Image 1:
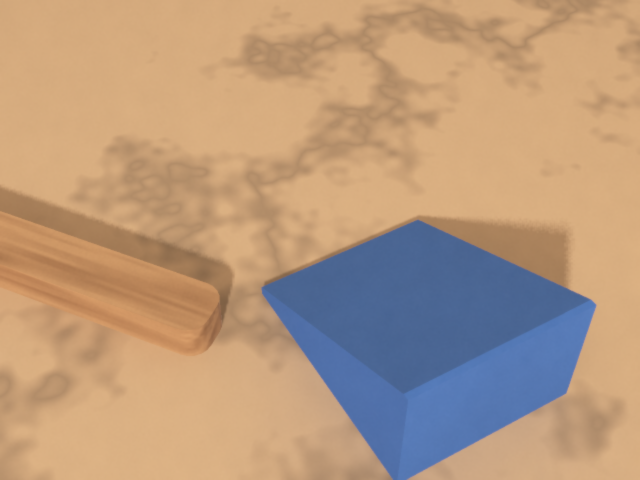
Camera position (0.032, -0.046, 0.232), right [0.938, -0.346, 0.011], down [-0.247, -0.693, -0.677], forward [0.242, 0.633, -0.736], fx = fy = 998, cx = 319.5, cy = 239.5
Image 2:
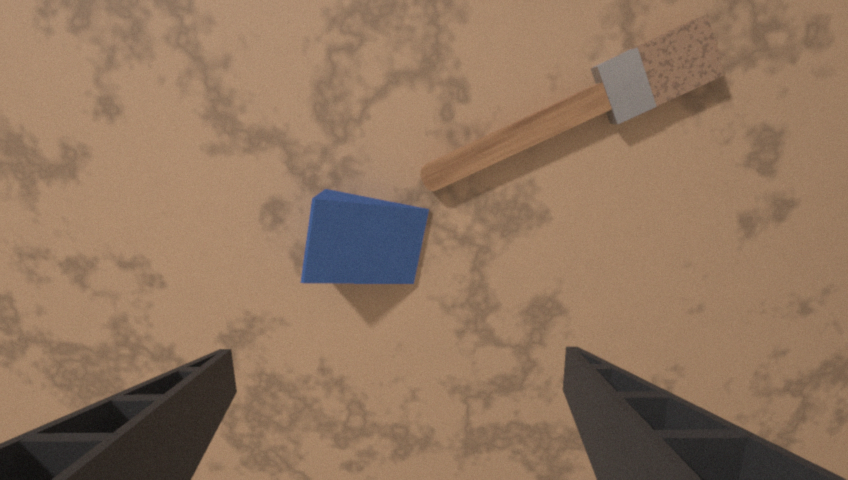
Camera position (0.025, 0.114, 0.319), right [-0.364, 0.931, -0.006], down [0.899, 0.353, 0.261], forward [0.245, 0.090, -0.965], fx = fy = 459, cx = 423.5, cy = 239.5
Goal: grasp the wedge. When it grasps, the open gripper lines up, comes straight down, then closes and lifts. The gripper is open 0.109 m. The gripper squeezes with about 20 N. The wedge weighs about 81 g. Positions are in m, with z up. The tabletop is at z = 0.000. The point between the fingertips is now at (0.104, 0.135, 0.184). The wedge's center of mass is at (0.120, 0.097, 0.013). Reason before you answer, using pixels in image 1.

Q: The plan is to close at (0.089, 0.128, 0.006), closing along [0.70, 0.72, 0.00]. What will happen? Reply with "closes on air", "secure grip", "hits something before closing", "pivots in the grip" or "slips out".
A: Open fingertips: (200, 454) and (360, 185)
Their height above the table: 0.006 m
Way in: clear.
The fingers overlap it by 0.009 m from their tips.
They meet a corner or a slope.
That's too steep for friction to hold.
Answer: slips out
